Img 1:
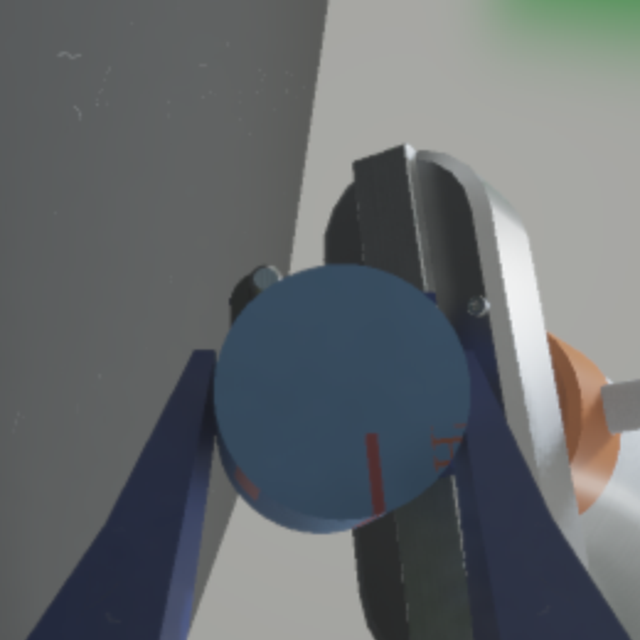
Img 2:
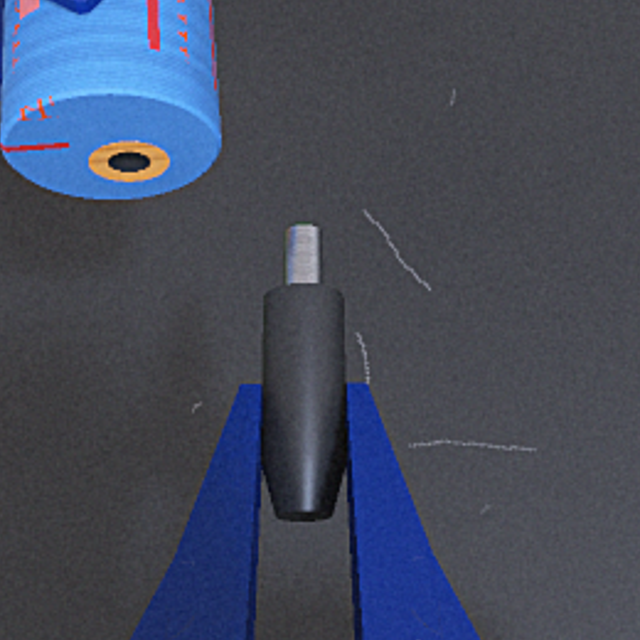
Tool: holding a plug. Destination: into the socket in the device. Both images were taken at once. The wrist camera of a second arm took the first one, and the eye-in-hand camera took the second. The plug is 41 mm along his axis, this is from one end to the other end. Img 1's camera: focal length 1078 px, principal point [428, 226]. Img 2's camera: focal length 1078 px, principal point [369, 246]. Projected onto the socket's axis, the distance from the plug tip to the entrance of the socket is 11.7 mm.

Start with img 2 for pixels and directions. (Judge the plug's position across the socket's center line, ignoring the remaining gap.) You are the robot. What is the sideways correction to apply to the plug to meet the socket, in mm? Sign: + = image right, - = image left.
-24.3 mm

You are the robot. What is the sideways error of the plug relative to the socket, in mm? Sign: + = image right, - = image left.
+24.3 mm

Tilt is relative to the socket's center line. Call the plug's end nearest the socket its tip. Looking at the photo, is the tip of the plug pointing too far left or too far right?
It's pointing too far right.

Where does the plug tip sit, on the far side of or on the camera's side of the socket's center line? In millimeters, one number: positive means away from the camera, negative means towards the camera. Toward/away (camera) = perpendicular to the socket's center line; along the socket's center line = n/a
+1.4

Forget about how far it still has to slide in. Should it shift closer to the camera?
Yes
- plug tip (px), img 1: [266, 278]
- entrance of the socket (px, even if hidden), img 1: [298, 415]
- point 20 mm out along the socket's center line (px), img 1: [290, 434]
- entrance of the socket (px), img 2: [129, 162]
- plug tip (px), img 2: [303, 228]
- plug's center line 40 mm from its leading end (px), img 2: [304, 507]
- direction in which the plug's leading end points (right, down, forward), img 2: [-0.03, -0.90, 0.43]
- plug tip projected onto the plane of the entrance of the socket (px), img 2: [296, 158]
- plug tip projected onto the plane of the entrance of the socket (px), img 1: [268, 257]
